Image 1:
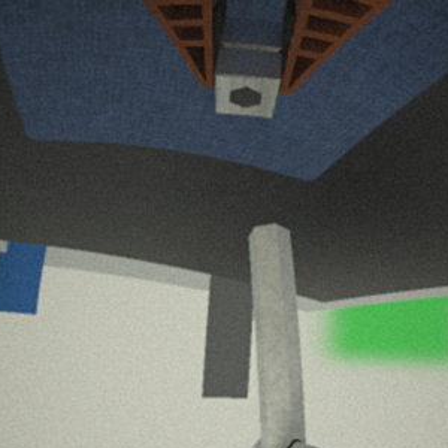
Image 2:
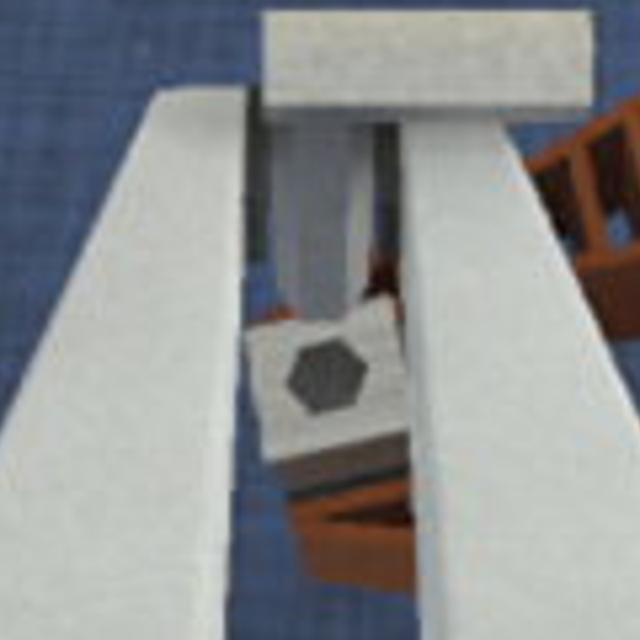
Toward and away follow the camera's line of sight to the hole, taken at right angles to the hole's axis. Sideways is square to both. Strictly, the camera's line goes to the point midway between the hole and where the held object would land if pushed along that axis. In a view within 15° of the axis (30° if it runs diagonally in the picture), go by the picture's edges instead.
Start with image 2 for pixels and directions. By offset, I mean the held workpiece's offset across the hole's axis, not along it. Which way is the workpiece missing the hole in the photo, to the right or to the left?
It's missing it to the right.
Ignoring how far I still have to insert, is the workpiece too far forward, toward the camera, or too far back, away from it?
It's too far forward.
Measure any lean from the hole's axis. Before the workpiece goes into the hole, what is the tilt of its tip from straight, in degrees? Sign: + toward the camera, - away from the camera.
-9.8°
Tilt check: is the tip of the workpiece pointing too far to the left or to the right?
left
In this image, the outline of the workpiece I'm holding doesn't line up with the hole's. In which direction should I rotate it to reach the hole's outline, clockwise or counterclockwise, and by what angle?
Counterclockwise, 10.6°.
